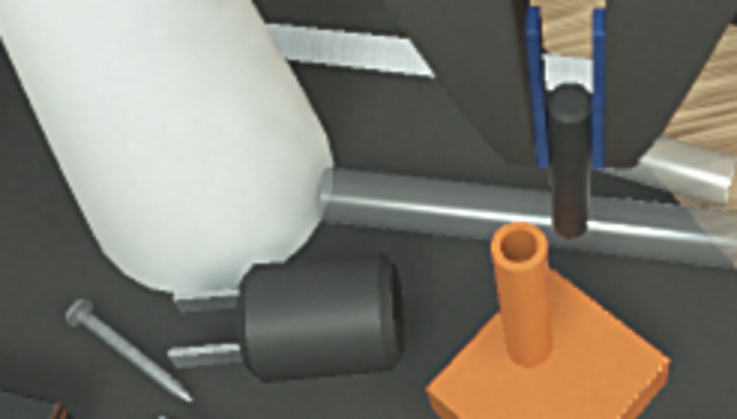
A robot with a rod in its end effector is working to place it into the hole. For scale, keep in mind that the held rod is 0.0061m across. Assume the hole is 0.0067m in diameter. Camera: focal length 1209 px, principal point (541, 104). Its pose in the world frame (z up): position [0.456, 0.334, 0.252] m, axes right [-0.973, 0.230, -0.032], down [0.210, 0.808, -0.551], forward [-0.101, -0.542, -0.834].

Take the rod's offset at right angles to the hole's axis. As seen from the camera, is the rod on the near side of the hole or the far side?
near
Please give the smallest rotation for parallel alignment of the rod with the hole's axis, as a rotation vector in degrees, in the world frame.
[7, -1, 0]
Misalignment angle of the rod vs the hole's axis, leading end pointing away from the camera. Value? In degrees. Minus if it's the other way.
7
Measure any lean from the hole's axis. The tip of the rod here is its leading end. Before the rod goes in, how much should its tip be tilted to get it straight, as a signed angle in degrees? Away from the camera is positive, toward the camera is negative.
-7°
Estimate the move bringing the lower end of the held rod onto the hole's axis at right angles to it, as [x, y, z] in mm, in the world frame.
[8.2, -5.4, 0.0]
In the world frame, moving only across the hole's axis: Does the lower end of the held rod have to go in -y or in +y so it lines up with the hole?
-y
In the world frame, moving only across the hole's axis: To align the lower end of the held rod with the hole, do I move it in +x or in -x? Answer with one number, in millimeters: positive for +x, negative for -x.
8.2
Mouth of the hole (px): (518, 246)
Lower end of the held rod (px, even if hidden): (570, 223)
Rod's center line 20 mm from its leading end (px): (570, 176)
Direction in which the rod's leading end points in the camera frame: [0.02, 0.44, 0.90]
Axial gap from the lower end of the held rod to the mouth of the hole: 14.8 mm
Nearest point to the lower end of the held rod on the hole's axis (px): (514, 205)
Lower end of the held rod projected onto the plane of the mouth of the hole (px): (571, 262)
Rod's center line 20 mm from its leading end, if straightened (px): (568, 161)
